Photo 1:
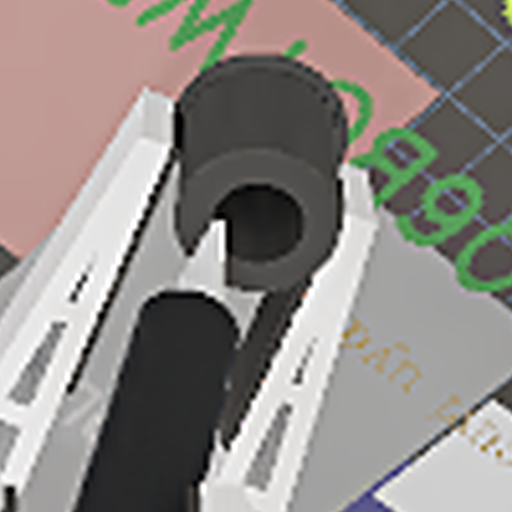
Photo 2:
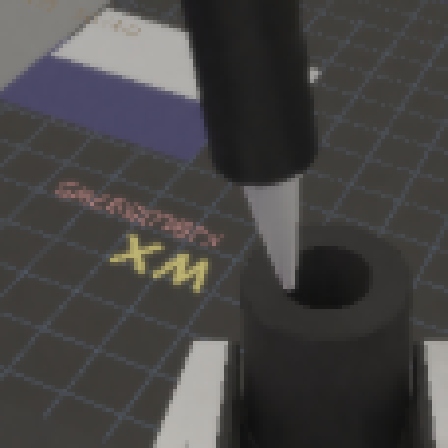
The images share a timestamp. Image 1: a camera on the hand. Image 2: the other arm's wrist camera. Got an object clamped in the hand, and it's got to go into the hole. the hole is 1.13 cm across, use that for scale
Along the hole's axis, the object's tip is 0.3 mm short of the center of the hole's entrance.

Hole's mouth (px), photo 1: [258, 223]
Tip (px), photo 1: [218, 224]
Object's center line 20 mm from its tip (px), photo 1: [189, 326]
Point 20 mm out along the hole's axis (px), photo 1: [256, 320]
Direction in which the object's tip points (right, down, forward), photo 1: [0.22, -0.48, 0.85]
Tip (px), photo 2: [288, 285]
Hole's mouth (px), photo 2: [326, 276]
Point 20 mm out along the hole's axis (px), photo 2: [326, 135]
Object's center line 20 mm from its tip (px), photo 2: [266, 155]
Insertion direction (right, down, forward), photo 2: [0.00, 0.88, 0.47]
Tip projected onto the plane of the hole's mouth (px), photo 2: [288, 287]
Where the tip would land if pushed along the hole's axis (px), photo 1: [218, 223]
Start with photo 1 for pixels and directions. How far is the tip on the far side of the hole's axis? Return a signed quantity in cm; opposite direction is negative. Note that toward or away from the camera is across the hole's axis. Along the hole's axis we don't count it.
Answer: +0.02
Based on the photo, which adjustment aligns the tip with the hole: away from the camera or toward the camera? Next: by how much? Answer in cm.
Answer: 0.02 cm toward
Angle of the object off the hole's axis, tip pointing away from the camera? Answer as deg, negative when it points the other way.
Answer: -3
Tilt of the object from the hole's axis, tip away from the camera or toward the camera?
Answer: Toward
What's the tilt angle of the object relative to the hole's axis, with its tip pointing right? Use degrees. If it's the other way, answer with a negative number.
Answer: +8
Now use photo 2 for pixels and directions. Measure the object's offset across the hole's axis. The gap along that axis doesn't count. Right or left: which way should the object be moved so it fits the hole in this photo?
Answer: right
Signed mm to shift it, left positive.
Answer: -4.4 mm
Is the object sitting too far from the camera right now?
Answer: No
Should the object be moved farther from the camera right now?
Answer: Yes
